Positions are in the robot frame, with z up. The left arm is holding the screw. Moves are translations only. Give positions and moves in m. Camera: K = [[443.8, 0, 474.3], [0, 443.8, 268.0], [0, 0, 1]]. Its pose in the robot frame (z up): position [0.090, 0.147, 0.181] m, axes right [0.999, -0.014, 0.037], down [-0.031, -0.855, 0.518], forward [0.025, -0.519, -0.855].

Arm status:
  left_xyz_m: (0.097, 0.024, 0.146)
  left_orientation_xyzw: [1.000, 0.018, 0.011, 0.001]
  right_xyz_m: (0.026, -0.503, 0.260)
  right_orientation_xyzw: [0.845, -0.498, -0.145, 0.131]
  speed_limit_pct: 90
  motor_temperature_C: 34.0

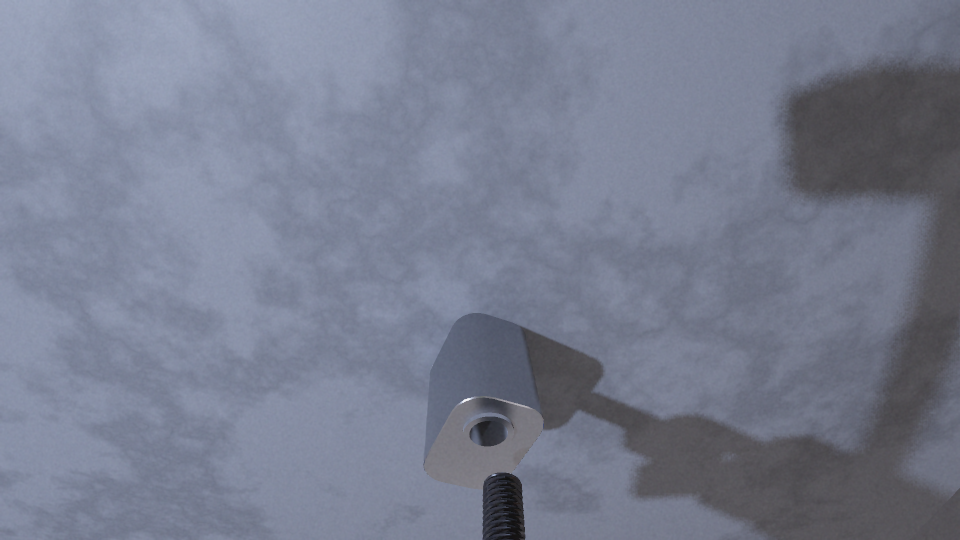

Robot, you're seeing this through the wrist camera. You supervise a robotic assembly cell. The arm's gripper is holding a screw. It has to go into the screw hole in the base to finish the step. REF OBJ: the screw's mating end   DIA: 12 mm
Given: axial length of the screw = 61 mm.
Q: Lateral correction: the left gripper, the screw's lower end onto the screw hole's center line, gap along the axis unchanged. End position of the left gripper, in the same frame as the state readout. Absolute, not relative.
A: (0.094, 0.033, 0.146)
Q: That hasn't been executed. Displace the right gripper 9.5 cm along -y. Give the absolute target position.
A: (0.026, -0.598, 0.260)
